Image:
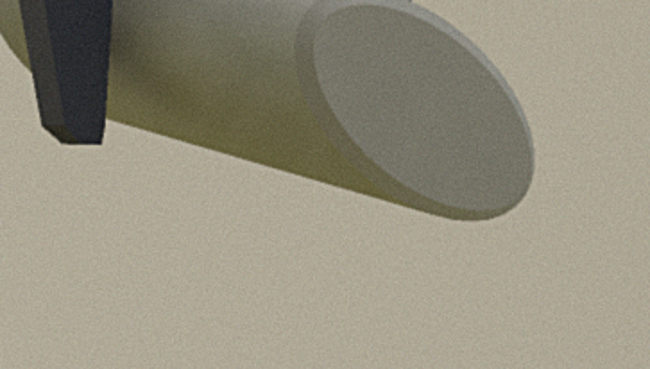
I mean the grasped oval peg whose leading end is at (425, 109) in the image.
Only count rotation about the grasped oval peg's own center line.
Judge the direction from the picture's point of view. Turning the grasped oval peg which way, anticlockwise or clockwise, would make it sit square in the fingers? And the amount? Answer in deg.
anticlockwise, 30°
